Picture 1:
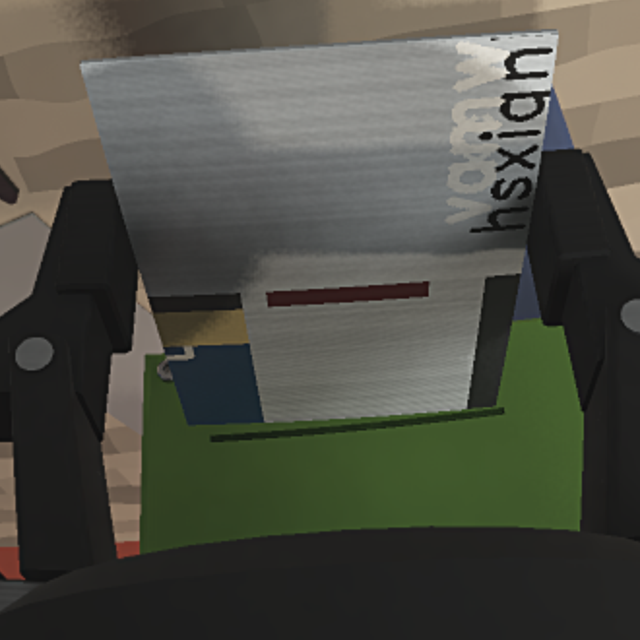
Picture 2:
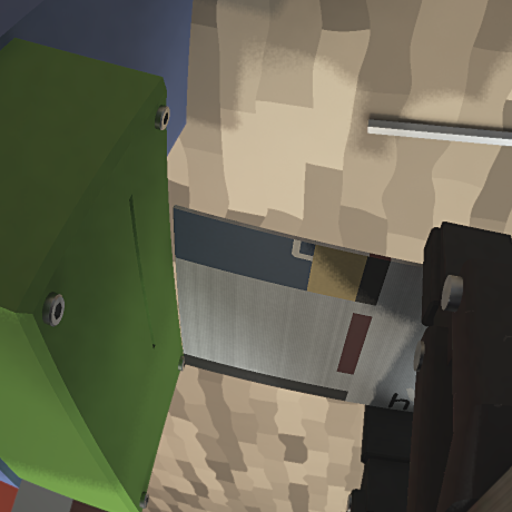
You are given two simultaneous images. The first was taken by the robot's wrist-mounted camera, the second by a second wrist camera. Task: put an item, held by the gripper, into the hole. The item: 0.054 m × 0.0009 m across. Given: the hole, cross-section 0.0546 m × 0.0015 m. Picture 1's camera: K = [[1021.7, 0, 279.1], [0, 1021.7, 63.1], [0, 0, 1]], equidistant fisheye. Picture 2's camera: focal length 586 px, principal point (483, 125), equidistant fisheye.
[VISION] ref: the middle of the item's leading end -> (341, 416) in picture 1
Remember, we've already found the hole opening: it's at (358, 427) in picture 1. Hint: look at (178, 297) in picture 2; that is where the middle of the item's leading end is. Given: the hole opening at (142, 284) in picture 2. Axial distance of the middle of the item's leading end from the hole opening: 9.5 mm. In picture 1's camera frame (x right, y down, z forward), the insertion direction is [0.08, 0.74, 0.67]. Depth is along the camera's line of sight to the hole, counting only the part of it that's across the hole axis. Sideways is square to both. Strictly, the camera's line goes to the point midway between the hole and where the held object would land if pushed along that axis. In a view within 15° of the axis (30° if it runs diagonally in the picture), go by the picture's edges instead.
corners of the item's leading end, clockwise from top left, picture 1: (196, 421), (487, 403), (487, 407), (195, 425)
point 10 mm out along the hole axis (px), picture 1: (357, 401)
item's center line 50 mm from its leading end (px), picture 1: (331, 244)
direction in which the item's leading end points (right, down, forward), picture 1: [0.08, 0.74, 0.67]
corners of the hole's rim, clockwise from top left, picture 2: (132, 196), (155, 343), (153, 348), (129, 202)
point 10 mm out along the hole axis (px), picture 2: (184, 296)
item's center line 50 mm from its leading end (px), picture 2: (408, 349)
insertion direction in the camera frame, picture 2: [-0.95, -0.24, -0.22]
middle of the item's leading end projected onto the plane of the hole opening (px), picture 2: (137, 285)
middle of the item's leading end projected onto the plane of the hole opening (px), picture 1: (343, 440)
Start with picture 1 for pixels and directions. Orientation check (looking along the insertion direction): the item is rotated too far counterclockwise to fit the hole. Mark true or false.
False
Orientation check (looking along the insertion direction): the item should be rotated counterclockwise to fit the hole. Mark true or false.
True
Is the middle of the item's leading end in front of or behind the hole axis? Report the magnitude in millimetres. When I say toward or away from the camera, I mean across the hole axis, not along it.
in front, 2.7 mm
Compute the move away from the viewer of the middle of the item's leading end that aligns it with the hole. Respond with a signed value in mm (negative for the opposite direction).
2.7
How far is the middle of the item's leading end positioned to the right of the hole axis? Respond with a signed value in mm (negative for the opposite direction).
-2.8
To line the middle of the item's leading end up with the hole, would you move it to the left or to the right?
right
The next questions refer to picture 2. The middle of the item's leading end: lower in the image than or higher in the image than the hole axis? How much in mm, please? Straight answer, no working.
lower, 0.6 mm
